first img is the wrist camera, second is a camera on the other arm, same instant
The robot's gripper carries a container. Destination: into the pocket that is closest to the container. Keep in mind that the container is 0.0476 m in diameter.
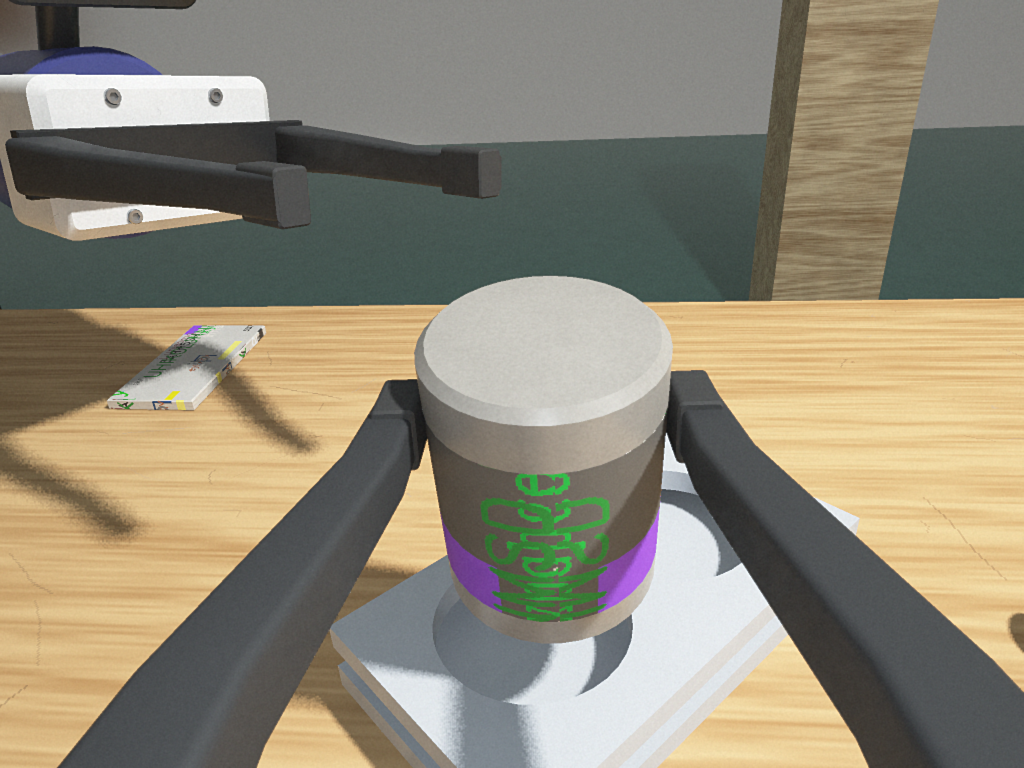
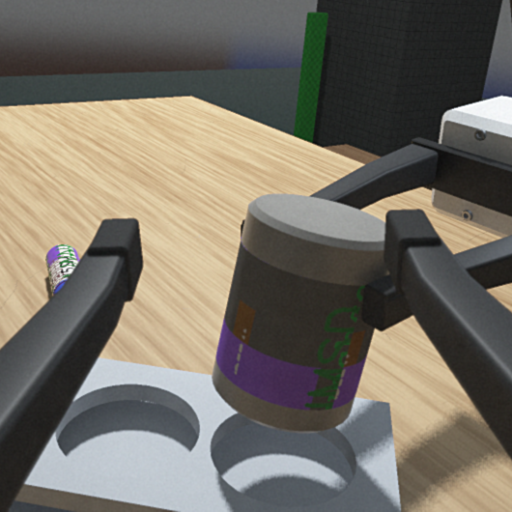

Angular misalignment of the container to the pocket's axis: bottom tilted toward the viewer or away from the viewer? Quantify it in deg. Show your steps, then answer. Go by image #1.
If it were straight, the container would be seen about 48° from end-on
It's seen about 40° from end-on
Its upper end leans 48 - 40 = 8° toward the viewer, so its bottom points away from the viewer
Answer: away, 8°
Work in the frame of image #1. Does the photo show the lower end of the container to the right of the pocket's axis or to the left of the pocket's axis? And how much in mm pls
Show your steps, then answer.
Bottom at (551, 559), pocket at (532, 619)
Gap along the axis ≈ 20.1 mm
Pushed straight in, it lands at (553, 621)
Its miss has a component of 21.5 px to the right
Scale that way ≈ 4.02 px/mm
Offset = 21.5 / 4.02 = 5.3 mm
Answer: right, 5.3 mm
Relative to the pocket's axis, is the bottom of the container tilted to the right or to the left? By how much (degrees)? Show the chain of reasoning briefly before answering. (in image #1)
Bottom at (551, 559)
50 mm back along its center line: (544, 391)
If it were straight, that would be at (546, 371)
The difference has a component of 3.4 px to the left
At about 5.03 px/mm, that's 3.4 / 5.03 = 0.7 mm
Its upper end leans asin(0.7 / 50) = 1° that way, so its bottom points to the right
Answer: right, 1°
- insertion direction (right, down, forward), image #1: [0.05, 0.88, 0.48]
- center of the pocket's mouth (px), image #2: (282, 451)
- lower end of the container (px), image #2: (280, 393)
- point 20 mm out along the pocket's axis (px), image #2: (289, 402)
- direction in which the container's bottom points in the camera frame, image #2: [-0.20, 0.94, 0.28]
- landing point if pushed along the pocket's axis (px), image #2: (274, 442)
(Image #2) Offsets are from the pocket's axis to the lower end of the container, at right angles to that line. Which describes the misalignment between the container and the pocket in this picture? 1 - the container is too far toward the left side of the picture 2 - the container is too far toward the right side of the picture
1
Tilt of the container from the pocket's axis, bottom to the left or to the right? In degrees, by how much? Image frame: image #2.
left, 6°
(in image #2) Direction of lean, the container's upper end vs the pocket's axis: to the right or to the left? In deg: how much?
right, 6°
